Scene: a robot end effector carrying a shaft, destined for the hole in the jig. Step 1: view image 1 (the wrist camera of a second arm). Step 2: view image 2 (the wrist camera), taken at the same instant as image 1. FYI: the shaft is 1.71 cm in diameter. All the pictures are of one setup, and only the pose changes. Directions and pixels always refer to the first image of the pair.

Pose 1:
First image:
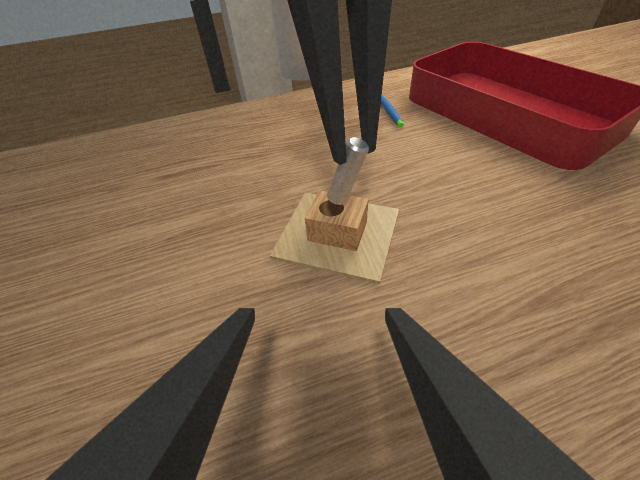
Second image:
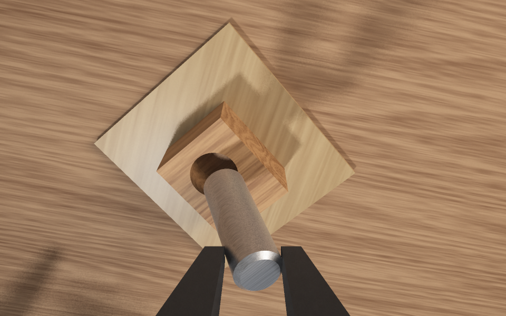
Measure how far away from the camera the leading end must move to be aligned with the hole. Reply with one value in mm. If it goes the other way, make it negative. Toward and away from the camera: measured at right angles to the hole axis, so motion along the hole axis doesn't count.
-1.7
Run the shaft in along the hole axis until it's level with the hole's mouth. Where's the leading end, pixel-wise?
(336, 206)
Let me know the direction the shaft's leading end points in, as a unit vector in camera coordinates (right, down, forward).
[-0.27, 0.66, 0.70]
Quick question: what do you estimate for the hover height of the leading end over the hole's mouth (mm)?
7.7 mm

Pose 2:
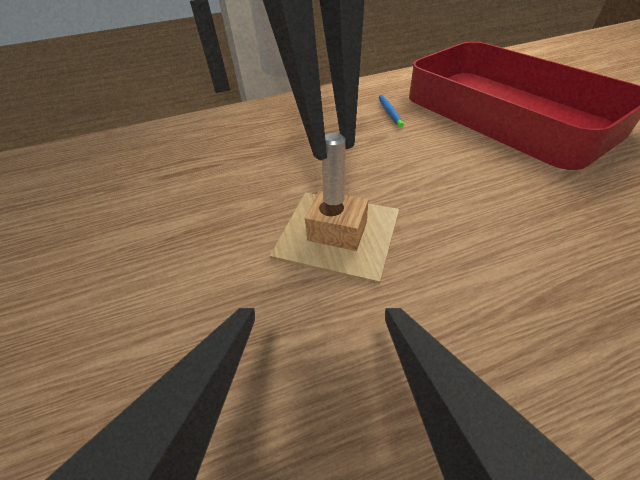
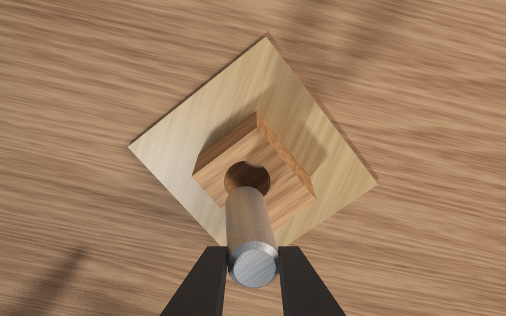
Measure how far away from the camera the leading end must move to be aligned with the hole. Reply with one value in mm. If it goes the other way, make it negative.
4.5
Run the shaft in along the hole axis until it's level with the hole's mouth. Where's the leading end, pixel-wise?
(334, 211)
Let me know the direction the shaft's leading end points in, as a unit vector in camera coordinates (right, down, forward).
[0.03, 0.75, 0.66]
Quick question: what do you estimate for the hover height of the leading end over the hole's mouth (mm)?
11.4 mm

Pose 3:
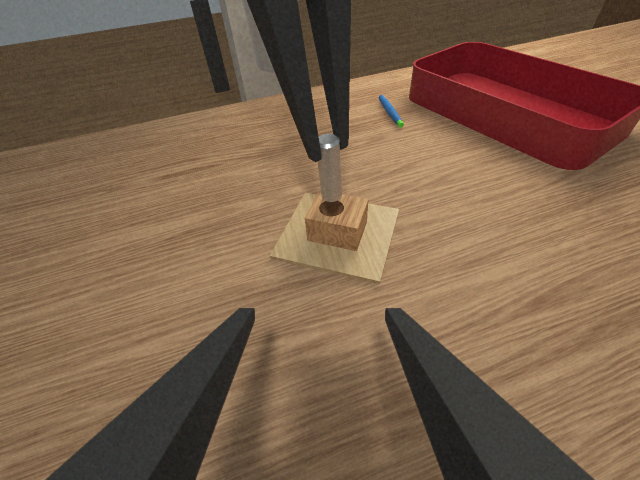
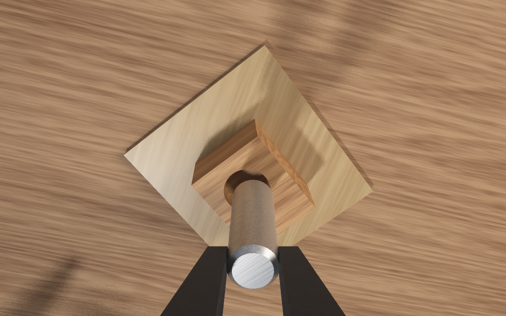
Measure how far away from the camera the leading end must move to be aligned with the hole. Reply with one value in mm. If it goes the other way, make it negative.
-2.8
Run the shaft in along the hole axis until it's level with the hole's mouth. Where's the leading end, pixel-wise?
(332, 205)
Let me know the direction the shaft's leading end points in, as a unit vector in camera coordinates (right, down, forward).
[0.09, 0.65, 0.75]
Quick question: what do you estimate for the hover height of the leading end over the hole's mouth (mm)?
9.9 mm
